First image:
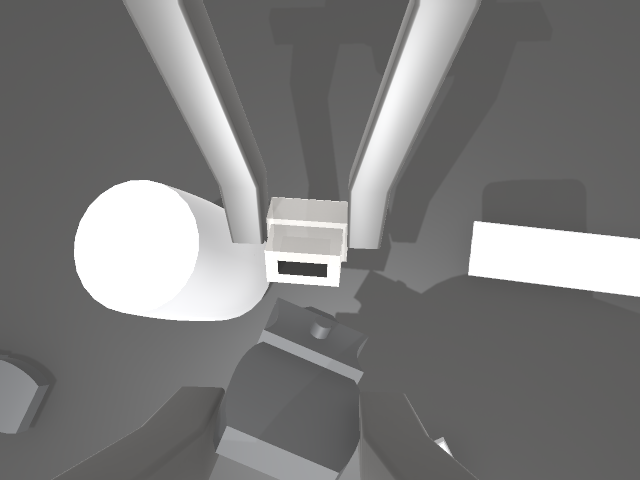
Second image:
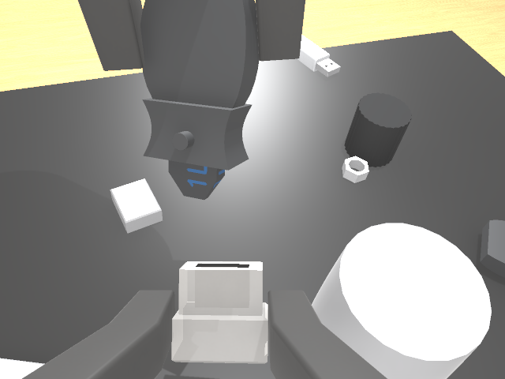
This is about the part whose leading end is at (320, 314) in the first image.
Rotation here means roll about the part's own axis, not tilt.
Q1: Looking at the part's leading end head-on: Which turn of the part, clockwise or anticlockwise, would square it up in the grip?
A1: clockwise

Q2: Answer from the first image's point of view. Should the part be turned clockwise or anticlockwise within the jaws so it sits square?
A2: anticlockwise

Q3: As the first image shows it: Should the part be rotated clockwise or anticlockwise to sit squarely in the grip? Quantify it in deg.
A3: anticlockwise, 21.0 degrees
